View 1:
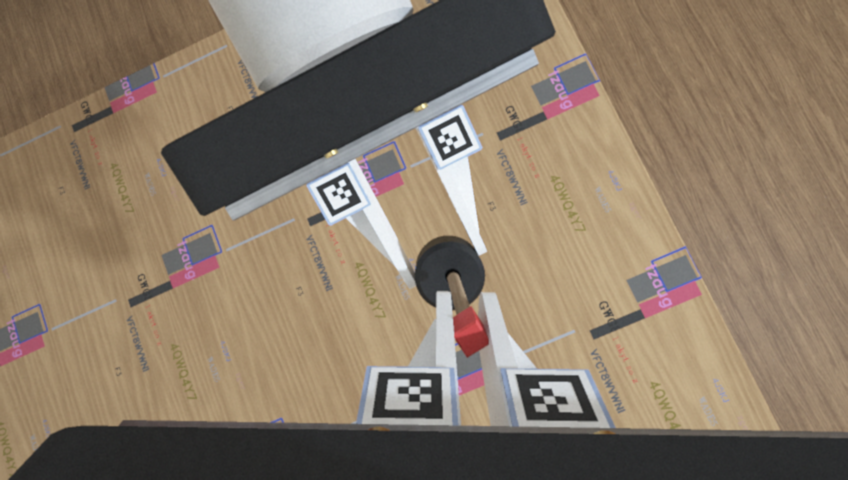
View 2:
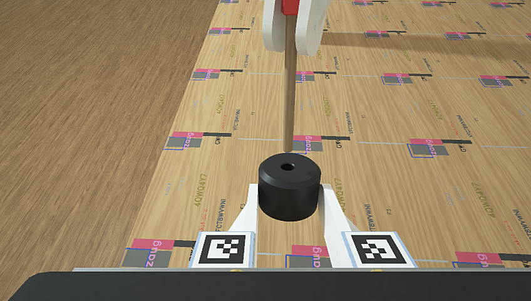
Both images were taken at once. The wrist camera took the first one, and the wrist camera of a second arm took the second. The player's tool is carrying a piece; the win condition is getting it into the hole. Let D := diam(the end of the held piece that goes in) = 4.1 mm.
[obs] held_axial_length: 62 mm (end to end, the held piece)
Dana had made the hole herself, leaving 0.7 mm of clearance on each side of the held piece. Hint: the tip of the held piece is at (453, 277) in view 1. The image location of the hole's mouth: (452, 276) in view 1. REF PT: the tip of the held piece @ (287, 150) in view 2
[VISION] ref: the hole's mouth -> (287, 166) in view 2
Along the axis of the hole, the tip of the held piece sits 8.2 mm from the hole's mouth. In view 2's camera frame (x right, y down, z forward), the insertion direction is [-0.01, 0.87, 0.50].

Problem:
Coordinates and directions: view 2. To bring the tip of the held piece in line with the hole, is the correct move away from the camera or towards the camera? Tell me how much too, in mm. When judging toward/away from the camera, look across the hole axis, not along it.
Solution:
1.3 mm away
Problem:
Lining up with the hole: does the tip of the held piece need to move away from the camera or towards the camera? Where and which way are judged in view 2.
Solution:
Away
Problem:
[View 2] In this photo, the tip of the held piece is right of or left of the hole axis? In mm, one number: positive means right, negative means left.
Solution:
-0.4
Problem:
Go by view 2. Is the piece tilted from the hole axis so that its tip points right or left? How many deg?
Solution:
1.0° right
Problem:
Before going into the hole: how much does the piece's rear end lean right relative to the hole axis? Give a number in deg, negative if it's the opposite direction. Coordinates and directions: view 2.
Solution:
-1.0
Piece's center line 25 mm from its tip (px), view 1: (459, 296)
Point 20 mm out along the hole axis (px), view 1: (455, 290)
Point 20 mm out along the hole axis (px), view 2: (290, 122)
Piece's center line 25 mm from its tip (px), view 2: (289, 89)
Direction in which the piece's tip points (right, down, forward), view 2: [0.00, 0.87, 0.49]
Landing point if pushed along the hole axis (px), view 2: (286, 168)
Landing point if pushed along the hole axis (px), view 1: (452, 272)
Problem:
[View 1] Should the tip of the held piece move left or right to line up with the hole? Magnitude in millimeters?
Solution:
0.1 mm right
